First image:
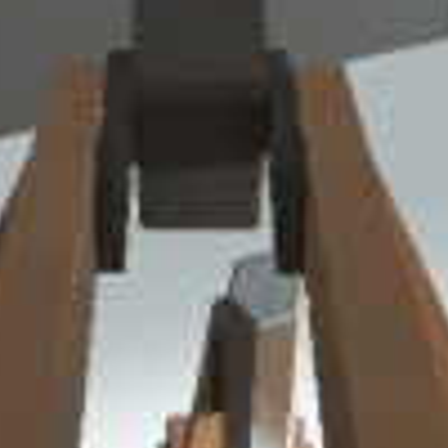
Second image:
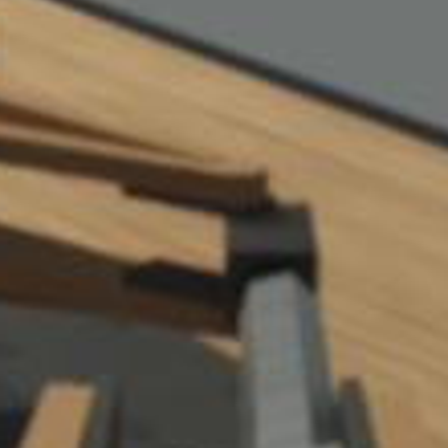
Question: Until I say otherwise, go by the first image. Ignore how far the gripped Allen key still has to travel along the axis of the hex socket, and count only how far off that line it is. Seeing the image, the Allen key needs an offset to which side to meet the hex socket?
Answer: The left
